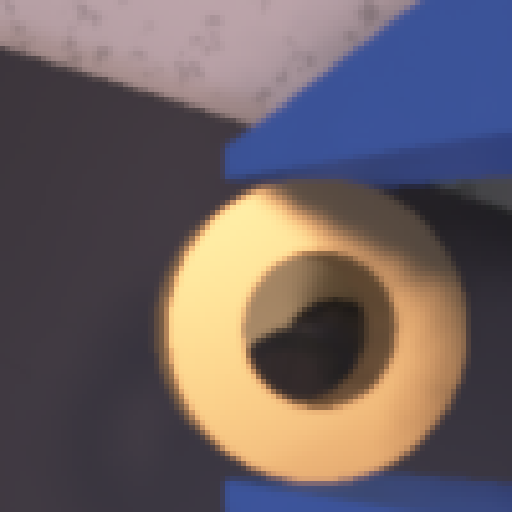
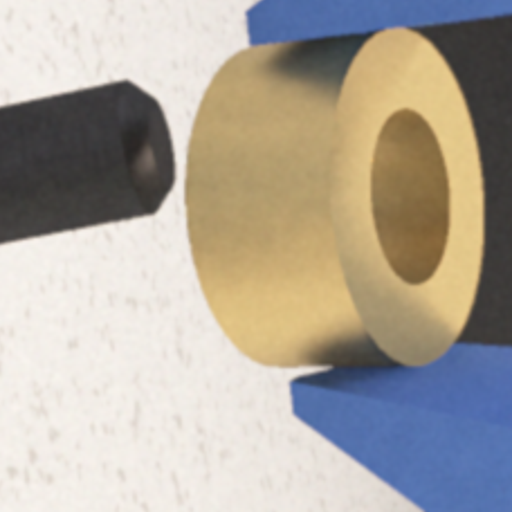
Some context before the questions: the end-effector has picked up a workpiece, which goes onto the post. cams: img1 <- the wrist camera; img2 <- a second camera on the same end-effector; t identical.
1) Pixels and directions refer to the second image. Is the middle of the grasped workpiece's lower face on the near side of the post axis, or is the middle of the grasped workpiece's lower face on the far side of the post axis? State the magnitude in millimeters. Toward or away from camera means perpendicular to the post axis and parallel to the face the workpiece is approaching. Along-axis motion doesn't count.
near side, 2 mm
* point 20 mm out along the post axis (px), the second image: x=381, y=97
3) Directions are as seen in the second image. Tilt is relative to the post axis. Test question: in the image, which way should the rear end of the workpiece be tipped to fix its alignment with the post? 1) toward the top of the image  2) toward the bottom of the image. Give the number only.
1
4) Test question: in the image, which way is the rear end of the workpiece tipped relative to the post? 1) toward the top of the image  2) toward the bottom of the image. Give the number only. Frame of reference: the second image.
2
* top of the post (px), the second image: x=161, y=142
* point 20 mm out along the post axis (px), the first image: x=246, y=416
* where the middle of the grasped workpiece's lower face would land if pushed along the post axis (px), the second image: x=171, y=225
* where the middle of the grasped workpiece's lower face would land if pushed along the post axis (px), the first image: x=309, y=322
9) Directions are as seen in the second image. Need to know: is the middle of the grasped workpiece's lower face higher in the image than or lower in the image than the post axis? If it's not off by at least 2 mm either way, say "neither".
lower
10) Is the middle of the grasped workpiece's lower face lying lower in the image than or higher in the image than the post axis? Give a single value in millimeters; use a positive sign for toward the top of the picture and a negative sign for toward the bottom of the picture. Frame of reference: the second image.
-7
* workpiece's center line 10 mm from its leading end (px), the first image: x=313, y=329
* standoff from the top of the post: 9 mm
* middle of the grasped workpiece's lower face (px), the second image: x=271, y=206
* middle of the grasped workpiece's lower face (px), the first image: x=294, y=329
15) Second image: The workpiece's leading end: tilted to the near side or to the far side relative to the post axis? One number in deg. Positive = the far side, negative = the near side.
20.1
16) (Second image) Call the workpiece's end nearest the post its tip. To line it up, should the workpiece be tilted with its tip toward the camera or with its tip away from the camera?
Tilt it 20.1° with its tip toward the camera.
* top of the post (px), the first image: x=285, y=390
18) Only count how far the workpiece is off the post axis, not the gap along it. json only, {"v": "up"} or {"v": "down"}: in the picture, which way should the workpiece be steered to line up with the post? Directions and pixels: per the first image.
{"v": "down"}
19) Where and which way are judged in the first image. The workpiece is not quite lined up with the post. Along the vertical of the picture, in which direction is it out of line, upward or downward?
Upward
